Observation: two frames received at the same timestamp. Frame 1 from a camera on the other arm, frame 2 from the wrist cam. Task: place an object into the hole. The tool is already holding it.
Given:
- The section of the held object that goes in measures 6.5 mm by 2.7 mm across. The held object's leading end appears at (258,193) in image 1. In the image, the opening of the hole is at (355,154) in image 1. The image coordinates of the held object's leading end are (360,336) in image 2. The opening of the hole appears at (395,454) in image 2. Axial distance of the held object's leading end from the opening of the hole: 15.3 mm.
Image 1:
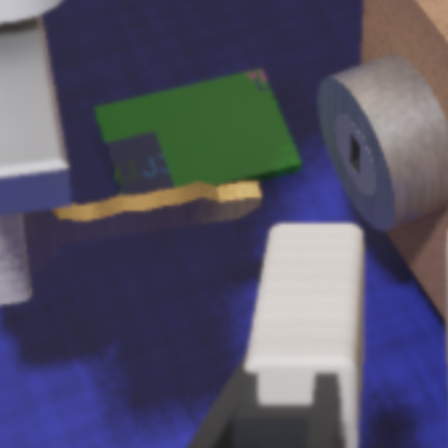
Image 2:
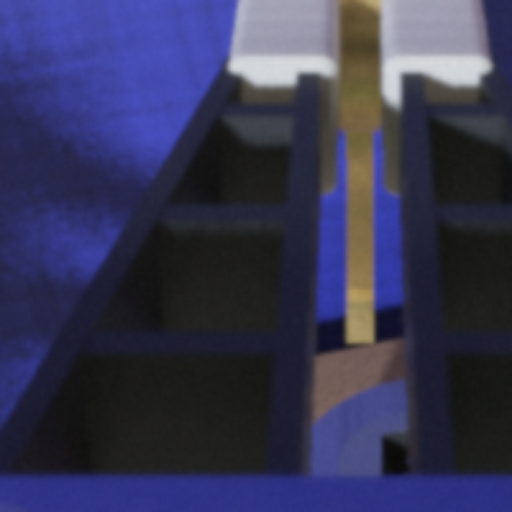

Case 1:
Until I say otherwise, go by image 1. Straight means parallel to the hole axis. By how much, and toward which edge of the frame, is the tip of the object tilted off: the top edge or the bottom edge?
14° toward the bottom edge

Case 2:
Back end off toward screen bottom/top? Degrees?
Toward screen top, 14°

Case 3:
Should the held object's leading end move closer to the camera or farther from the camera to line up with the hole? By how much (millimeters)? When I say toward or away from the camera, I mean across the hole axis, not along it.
0.1 mm closer

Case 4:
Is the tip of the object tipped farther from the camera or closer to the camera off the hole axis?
Closer

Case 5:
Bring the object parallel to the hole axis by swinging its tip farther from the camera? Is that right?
Yes

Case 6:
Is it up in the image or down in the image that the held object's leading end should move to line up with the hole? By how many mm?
0.1 mm up
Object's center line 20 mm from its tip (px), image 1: (114,213)
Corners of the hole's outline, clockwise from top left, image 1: (351,132), (360,146), (359,176), (349,162)
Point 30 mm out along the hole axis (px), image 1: (161,231)
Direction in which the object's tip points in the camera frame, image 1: [0.96, -0.13, 0.25]
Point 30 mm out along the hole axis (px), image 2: (324,218)
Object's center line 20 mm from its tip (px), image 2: (360,174)
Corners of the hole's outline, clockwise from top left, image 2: (381,434), (407,429), (409,474), (381,480)
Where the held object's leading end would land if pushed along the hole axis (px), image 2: (395,453)
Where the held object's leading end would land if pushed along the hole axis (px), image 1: (355,155)
